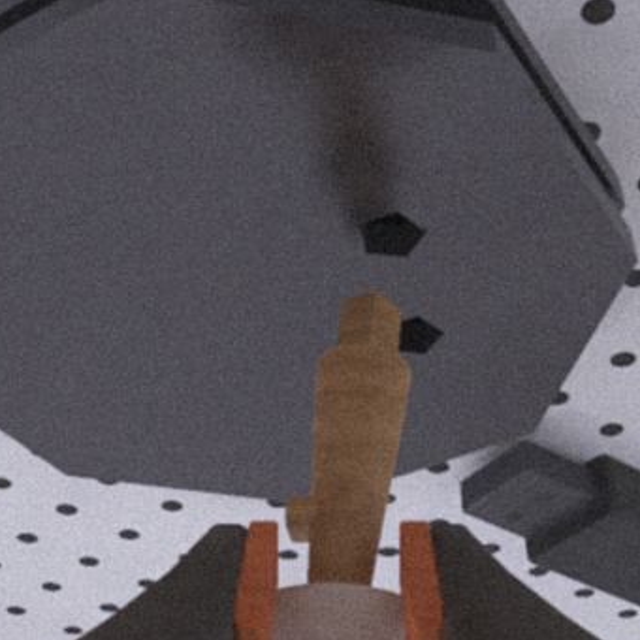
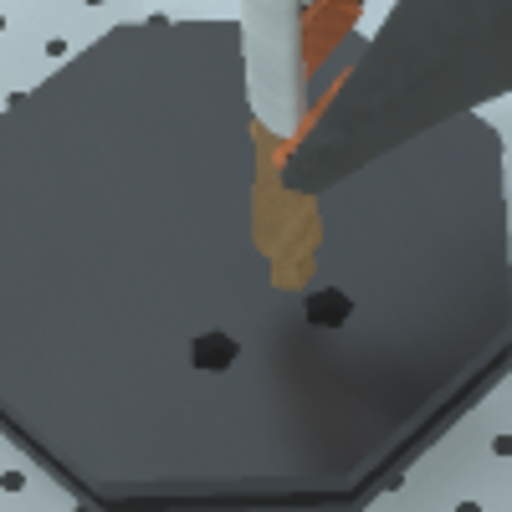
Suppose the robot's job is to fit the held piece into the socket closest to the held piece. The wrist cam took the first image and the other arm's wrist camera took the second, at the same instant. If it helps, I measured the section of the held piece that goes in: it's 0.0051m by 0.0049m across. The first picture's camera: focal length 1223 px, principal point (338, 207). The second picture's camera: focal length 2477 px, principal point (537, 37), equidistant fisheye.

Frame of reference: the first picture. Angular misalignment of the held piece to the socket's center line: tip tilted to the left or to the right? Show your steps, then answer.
Tip at (370, 310)
20 mm back along its center line: (347, 511)
If it were straight, that would be at (375, 516)
The difference has a component of 28.0 px to the left
At about 13.31 px/mm, that's 28.0 / 13.31 = 2.1 mm
Its tail end leans asin(2.1 / 20) = 6° that way, so its tip points to the right
Answer: Right
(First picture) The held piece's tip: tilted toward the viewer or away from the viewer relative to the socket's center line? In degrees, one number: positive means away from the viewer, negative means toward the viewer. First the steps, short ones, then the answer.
If it were straight, the held piece would be seen about 51° from end-on
It's seen about 49° from end-on
Its tail end leans 51 - 49 = 2° toward the viewer, so its tip points away from the viewer
Answer: 2
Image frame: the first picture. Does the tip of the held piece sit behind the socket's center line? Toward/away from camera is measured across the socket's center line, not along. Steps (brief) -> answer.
The first picture: tip at (370, 310), socket at (391, 236)
The second picture: tip at (291, 275), socket at (328, 307)
Let g be the gap along the axis, d the offset away from the first picture's camera, and s the offset to the right in the first picture
s ≈ -2.0 mm
In the first picture it looks 6.3 mm out along the axis: 0.73 g + 0.68 d + 0.01 s = 6.3
In the second picture it looks -4.0 mm across the axis (right is positive): -0.97 d + 0.23 s = -4.0
Solving: g = 5.3 mm, d = 3.6 mm
Answer: Yes
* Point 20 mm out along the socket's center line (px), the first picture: (399, 428)
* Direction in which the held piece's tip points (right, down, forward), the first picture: [0.11, -0.70, 0.71]
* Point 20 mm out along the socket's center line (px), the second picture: (321, 203)
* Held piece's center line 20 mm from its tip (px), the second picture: (281, 153)
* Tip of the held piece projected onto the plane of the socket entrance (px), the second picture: (293, 302)
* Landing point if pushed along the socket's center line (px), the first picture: (369, 264)
